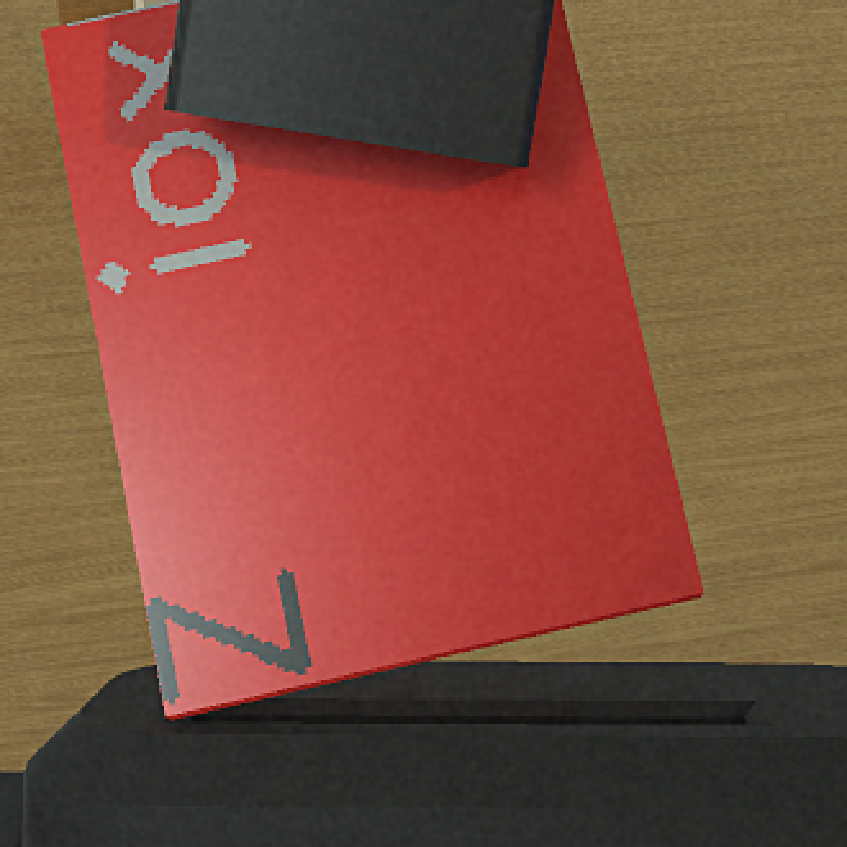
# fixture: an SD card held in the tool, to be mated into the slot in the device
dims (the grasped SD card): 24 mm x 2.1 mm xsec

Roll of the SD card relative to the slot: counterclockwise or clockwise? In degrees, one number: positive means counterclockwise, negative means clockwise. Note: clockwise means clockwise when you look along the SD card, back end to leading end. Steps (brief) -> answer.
Across its leading end, its midline runs from (170, 719) to (702, 596)
Matched to the slot, that would run from (170, 719) to (702, 596)
So it's rolled about 0°
=> 0
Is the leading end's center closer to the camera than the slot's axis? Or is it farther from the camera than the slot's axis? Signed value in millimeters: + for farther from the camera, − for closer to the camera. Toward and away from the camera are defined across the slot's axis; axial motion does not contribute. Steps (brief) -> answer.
Leading end at (438, 657), slot at (469, 711)
Gap along the axis ≈ 2.9 mm
Pushed straight in, it lands at (437, 725)
Its miss has a component of 13.9 px closer to the camera
Scale that way ≈ 5.02 px/mm
Offset = 13.9 / 5.02 = 2.8 mm
=> -2.8
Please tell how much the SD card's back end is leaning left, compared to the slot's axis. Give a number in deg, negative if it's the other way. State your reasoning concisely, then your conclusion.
Leading end at (438, 657)
20 mm back along its center line: (346, 223)
If it were straight, that would be at (443, 205)
The difference has a component of 99.0 px left
At about 22.06 px/mm, that's 99.0 / 22.06 = 4.5 mm
Its back end leans asin(4.5 / 20) = 13° that way, so its leading end points right
=> 13
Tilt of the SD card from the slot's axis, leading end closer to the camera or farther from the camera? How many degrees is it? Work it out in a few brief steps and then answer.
If it were straight, the SD card would be seen about 79° from end-on
It's seen about 88° from end-on
Its back end leans 88 - 79 = 9° farther from the camera, so its leading end points closer to the camera
=> closer, 9 deg
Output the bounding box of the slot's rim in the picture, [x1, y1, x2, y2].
[180, 700, 757, 722]
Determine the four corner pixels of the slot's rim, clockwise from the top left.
(193, 700), (744, 704), (757, 722), (180, 719)
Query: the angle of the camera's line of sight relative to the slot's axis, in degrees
78 deg
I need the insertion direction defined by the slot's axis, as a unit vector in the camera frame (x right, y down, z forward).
[-0.01, 1.00, -0.05]
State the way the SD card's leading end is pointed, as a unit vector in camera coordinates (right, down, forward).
[0.22, 0.96, -0.19]
